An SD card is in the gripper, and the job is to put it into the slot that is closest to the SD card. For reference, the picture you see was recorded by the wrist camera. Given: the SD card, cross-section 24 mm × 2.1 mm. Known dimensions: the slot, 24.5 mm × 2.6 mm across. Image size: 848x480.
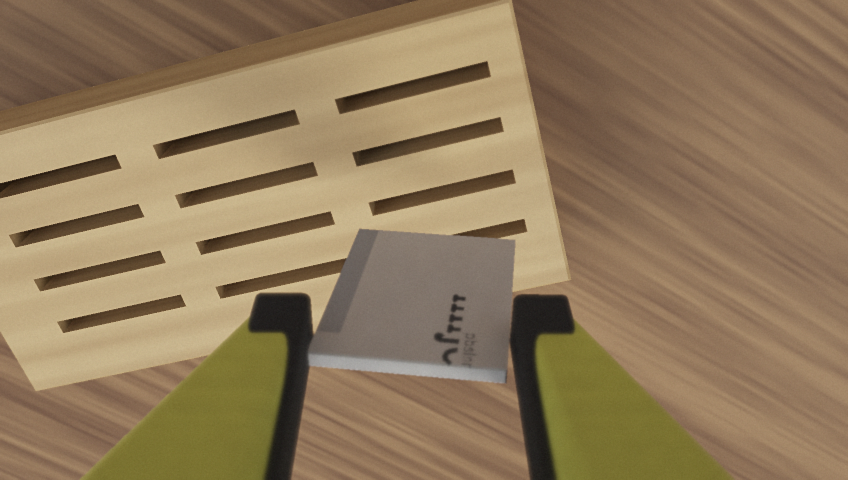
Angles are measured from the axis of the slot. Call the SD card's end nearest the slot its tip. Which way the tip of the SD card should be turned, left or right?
It should be turned to the left.
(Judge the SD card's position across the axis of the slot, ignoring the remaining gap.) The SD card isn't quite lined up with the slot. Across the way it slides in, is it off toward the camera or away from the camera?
away
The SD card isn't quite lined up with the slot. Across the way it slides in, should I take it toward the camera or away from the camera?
toward
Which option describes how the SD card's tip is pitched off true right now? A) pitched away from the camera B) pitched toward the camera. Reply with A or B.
B
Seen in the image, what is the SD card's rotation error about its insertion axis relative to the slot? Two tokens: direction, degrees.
clockwise 16
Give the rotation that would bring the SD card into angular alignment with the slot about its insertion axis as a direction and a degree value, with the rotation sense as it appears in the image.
anticlockwise 16 deg
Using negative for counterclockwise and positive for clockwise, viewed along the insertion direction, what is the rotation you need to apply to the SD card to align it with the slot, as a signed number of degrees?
-16°
